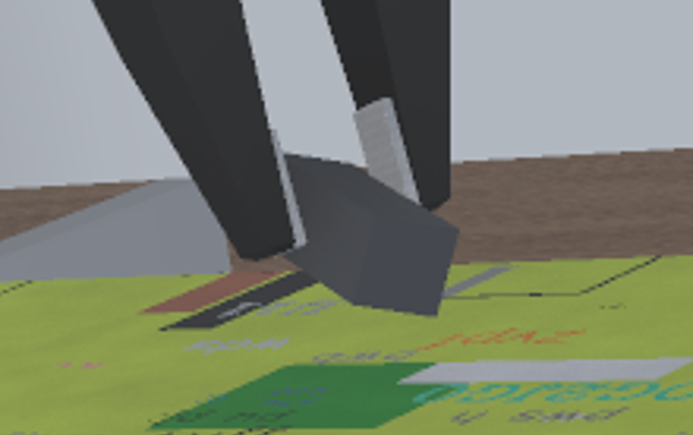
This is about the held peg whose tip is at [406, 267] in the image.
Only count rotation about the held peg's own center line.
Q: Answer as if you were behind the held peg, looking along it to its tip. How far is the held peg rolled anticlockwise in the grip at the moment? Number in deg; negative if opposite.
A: 24

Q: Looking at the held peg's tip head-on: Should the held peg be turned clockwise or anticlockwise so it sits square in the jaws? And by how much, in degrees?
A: anticlockwise, 24 degrees

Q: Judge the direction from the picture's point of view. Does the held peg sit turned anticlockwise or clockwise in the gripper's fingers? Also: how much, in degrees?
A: clockwise, 24 degrees

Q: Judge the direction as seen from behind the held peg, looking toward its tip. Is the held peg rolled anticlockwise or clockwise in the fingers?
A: anticlockwise
